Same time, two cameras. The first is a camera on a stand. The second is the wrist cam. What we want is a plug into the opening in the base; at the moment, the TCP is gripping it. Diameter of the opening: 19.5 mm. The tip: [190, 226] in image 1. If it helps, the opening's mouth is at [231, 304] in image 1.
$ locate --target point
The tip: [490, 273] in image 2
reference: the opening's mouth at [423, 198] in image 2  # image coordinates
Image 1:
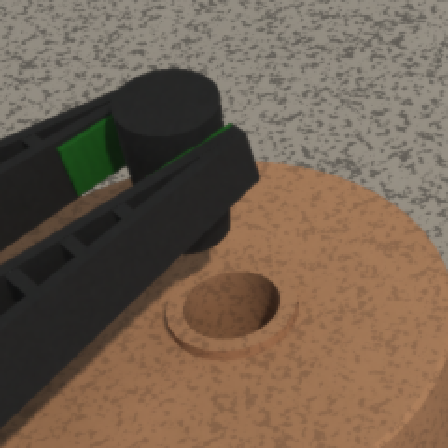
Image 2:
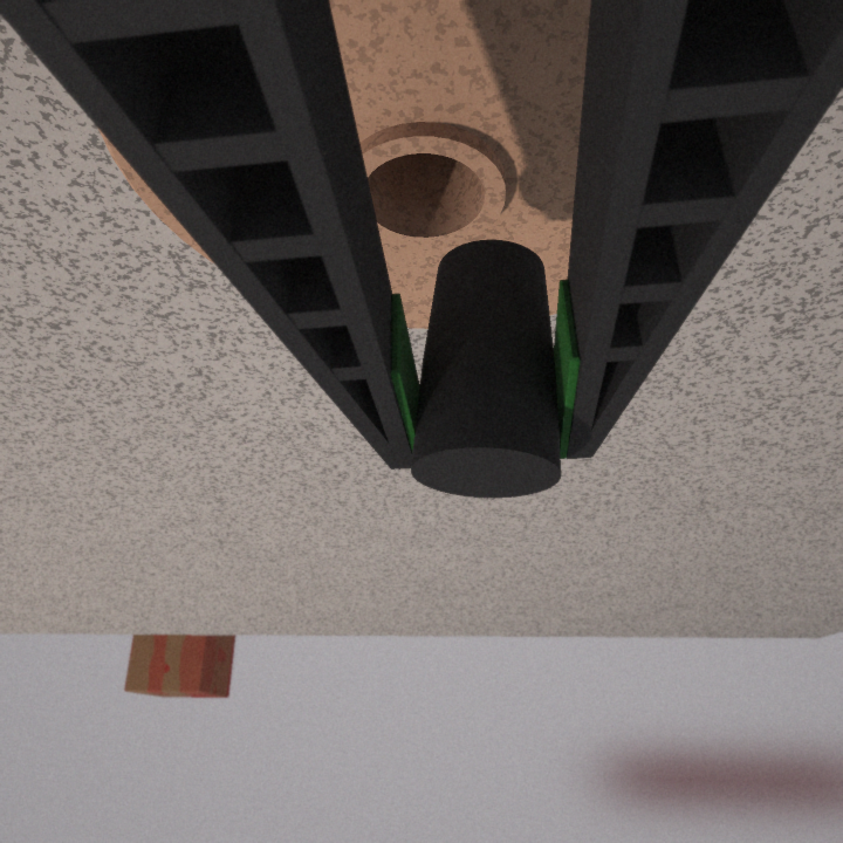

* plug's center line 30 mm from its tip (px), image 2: [485, 460]
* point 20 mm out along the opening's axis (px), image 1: [216, 231]
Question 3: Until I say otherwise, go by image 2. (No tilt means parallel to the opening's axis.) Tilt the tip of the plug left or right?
Left
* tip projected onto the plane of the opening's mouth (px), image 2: [488, 195]
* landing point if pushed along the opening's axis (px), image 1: [202, 279]
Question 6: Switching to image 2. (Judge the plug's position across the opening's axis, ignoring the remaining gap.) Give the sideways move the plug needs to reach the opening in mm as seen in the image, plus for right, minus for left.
-10.3 mm
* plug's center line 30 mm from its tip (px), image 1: [167, 109]
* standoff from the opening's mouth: 14.7 mm
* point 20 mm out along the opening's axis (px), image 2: [422, 305]
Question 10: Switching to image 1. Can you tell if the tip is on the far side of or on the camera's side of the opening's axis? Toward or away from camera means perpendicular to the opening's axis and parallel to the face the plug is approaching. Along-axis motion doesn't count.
far side
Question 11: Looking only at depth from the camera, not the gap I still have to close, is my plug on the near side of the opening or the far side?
It's on the far side.
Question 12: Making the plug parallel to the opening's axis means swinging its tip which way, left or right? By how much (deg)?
right, 1°
